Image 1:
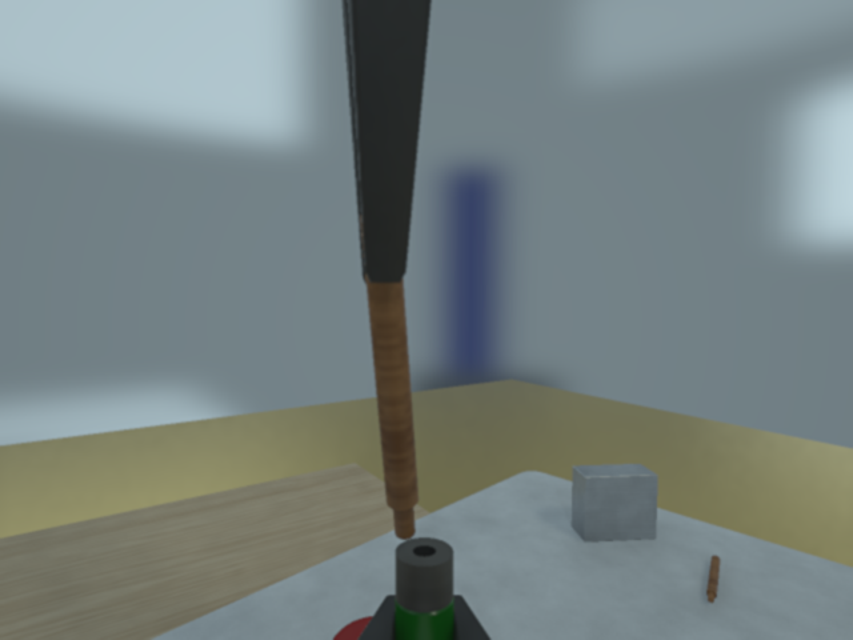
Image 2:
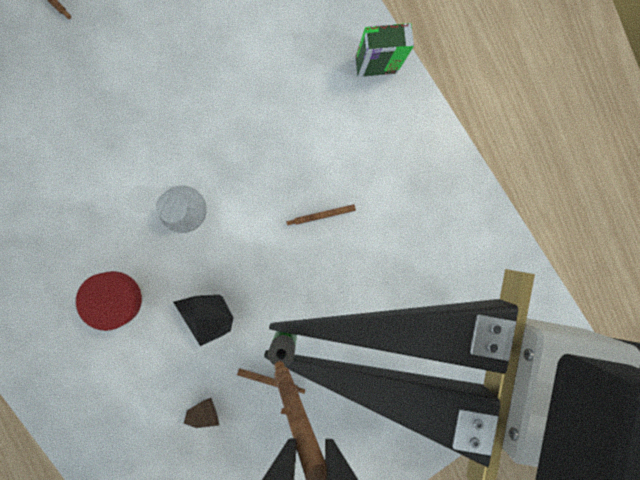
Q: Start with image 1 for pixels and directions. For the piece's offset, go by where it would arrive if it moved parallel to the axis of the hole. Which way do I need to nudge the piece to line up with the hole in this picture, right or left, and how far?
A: Right, 4 mm

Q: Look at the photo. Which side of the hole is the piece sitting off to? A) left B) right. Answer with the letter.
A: A

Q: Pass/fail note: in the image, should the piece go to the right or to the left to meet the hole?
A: To the right

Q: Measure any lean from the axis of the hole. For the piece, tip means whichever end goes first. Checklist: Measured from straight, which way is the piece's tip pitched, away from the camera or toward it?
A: The tip is pitched 16° away from the camera.

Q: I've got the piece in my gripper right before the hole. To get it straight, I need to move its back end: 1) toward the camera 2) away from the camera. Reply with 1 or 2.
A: 2

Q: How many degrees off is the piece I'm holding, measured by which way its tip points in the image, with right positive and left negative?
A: 4°
